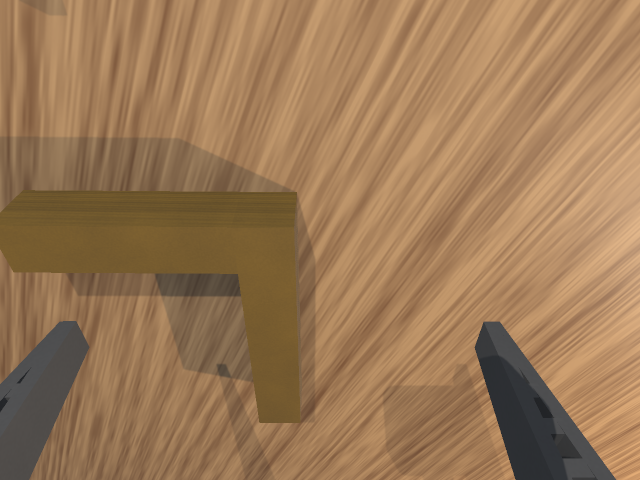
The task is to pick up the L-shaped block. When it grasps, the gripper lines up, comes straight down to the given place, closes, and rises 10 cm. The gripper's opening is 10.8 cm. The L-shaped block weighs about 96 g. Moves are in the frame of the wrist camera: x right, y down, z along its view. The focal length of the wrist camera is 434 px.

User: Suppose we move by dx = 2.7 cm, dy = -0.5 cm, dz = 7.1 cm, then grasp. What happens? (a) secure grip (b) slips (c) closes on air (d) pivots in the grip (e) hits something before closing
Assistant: a
